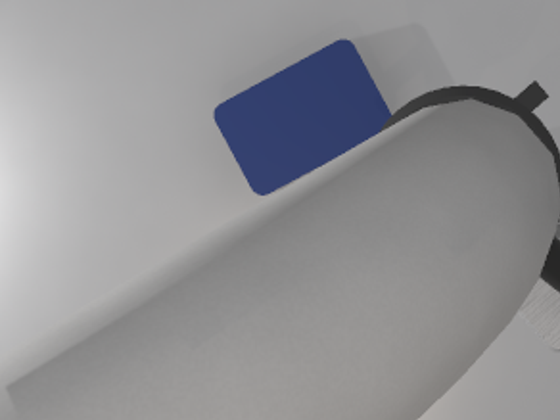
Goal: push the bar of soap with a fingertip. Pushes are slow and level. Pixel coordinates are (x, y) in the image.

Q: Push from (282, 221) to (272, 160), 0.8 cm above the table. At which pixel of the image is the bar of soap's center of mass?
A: (304, 116)

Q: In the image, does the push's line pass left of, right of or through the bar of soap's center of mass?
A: Left of it

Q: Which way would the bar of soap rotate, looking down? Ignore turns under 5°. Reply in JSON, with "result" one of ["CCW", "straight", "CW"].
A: {"result": "CW"}
